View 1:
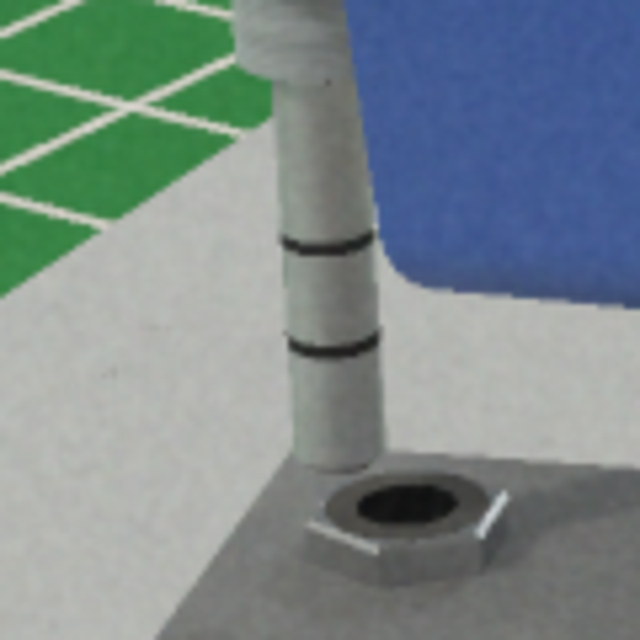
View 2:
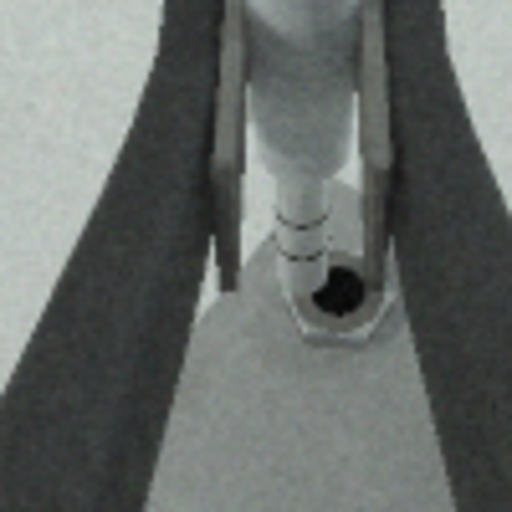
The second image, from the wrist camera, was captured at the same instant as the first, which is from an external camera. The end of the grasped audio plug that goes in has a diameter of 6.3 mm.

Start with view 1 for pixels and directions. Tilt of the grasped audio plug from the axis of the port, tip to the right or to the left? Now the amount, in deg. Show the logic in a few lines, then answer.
Tip at (341, 461)
30 mm back along its center line: (316, 52)
If it were straight, that would be at (316, 52)
The difference has a component of 0.0 px to the right
At about 14.98 px/mm, that's 0.0 / 14.98 = 0.0 mm
Its tail end leans asin(0.0 / 30) = 0° that way
=> 0°
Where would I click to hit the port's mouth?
(407, 505)
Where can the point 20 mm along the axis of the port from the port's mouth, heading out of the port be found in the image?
(392, 237)
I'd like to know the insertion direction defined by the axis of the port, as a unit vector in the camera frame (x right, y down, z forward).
[0.04, 0.93, 0.37]
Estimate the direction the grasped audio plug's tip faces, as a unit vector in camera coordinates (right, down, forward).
[0.04, 0.93, 0.37]
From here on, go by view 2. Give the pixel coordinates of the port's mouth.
(338, 291)
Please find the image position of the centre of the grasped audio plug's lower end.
(301, 275)
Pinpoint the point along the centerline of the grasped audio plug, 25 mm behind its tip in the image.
(302, 165)
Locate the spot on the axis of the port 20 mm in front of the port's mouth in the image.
(342, 208)
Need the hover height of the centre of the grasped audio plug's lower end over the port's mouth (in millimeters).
4.2
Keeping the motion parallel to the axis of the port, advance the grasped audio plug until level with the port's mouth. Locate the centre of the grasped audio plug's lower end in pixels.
(301, 291)
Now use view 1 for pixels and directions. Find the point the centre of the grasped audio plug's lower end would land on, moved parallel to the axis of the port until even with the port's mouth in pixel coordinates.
(344, 517)
